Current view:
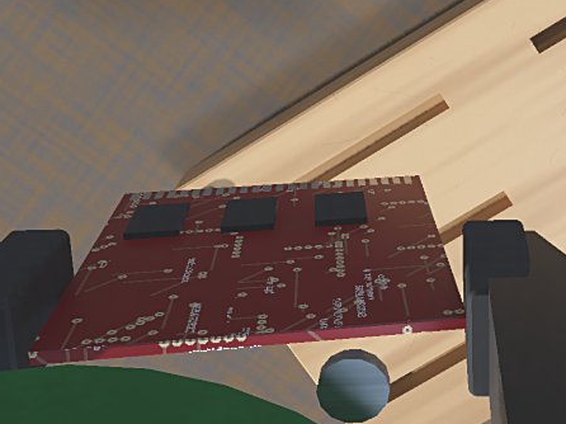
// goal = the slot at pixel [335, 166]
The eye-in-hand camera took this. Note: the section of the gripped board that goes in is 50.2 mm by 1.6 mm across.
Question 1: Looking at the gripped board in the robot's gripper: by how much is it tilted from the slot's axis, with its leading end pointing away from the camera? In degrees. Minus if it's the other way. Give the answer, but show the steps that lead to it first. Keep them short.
If it were straight, the gripped board would be seen about 24° from end-on
It's seen about 18° from end-on
Its tail end leans 24 - 18 = 6° towards the camera, so its leading end points away from the camera
=> 6
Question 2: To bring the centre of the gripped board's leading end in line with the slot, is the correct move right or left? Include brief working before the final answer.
Leading end at (275, 188), slot at (335, 166)
Gap along the axis ≈ 28.1 mm
Pushed straight in, it lands at (297, 133)
Its miss has a component of 46.6 px left
Scale that way ≈ 4.95 px/mm
Offset = 46.6 / 4.95 = 9.4 mm
=> right
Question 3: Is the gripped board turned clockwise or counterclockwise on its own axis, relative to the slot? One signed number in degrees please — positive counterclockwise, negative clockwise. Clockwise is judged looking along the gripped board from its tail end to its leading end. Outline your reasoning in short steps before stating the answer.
Across its leading end, its midline runs from (128, 197) to (415, 179)
Matched to the slot, that would run from (155, 266) to (393, 110)
So it's rolled about 31° clockwise
=> -31
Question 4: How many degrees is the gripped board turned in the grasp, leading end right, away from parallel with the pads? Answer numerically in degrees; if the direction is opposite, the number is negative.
-7
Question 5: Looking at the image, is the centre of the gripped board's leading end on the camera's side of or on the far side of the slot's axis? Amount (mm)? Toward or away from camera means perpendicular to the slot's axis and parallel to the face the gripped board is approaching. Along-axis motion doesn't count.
4.2 mm to the camera's side
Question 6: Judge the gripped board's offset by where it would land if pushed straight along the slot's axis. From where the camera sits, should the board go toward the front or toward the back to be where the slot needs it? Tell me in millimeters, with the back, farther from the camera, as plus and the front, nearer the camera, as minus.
+4.2 mm
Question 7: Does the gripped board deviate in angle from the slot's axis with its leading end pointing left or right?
left
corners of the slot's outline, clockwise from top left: (224, 222), (439, 92), (449, 108), (234, 237)
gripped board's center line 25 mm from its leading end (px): (268, 241)
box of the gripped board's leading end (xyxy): [128, 175, 416, 202]
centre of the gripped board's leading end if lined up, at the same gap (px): (320, 225)
